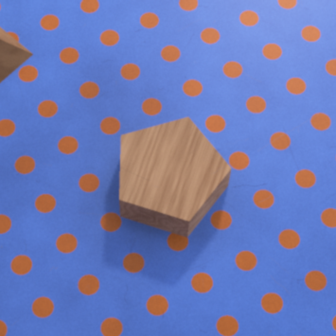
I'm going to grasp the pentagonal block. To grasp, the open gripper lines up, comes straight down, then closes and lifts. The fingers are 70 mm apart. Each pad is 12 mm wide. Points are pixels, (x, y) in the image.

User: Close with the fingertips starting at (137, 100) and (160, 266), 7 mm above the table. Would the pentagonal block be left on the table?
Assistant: No
